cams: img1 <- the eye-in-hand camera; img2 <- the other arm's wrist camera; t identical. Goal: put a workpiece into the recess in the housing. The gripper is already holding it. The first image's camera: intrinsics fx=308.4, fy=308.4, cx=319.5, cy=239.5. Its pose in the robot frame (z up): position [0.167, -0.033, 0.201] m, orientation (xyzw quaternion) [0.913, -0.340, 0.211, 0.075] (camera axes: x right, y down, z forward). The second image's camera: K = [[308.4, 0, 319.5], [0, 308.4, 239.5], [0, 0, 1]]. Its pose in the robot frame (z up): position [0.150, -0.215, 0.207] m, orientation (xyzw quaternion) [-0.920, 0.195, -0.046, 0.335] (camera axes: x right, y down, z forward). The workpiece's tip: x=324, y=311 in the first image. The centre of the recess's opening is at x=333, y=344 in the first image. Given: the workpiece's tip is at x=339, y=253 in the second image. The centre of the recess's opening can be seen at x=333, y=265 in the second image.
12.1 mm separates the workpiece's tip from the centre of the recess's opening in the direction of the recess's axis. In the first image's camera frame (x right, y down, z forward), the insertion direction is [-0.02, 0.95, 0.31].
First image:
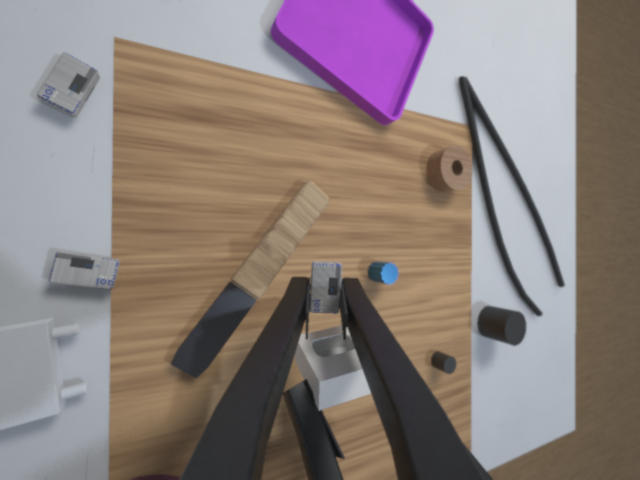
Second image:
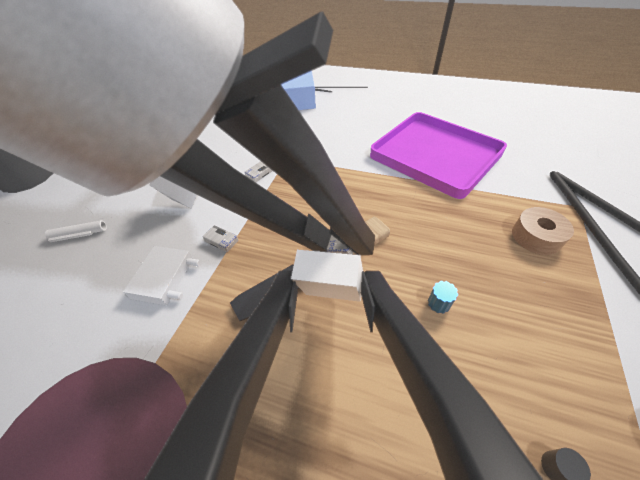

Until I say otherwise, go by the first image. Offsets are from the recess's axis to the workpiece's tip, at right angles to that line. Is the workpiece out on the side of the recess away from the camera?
Yes

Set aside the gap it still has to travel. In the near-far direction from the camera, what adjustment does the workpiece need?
Move it nearer the camera.

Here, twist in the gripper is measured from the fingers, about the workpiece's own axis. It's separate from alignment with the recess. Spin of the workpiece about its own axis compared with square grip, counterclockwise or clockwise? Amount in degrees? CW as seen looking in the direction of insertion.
0°

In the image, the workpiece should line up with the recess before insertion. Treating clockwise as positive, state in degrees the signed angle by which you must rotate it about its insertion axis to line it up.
-22°

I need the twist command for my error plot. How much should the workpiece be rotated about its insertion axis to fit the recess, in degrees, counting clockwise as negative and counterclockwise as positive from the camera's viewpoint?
22°

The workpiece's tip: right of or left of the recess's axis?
Left

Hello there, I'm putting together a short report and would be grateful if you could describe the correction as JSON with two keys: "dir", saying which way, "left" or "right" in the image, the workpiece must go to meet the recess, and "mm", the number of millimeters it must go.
{"dir": "right", "mm": 6}

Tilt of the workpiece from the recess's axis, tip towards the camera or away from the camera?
Towards

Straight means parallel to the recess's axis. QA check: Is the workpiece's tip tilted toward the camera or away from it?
The tip is tilted 10° toward the camera.

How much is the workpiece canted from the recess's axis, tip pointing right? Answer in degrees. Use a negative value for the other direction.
-2

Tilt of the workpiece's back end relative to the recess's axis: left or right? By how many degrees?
2° right
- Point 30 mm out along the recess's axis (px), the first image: x=335, y=292
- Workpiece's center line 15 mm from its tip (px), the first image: x=325, y=284
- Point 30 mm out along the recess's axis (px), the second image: x=340, y=218
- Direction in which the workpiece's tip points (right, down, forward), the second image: [-0.28, 0.84, -0.47]
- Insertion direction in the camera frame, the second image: [-0.16, 0.92, -0.36]
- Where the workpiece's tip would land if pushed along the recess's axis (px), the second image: x=336, y=272
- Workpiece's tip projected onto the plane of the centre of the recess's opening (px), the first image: x=323, y=330

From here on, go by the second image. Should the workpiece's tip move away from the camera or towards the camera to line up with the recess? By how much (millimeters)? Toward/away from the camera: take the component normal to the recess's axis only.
13 mm towards

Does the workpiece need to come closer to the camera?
Yes.
